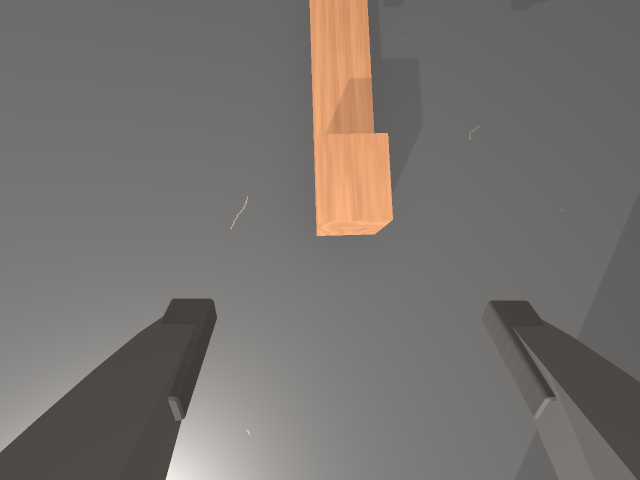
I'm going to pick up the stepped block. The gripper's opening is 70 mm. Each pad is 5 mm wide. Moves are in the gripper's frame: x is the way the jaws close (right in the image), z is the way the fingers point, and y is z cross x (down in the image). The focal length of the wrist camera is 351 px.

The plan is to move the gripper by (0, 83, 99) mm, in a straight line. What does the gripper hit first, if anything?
Nothing

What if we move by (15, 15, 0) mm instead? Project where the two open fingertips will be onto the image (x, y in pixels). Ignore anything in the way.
(275, 348) and (519, 349)

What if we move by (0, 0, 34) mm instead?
(239, 237) and (443, 239)

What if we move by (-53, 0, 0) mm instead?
(9, 307) and (283, 309)

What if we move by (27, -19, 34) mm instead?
(319, 188) and (539, 191)

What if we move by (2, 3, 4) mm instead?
(228, 306) and (482, 307)

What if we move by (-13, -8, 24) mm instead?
(188, 233) and (418, 235)

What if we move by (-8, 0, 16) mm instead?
(202, 271) and (437, 272)
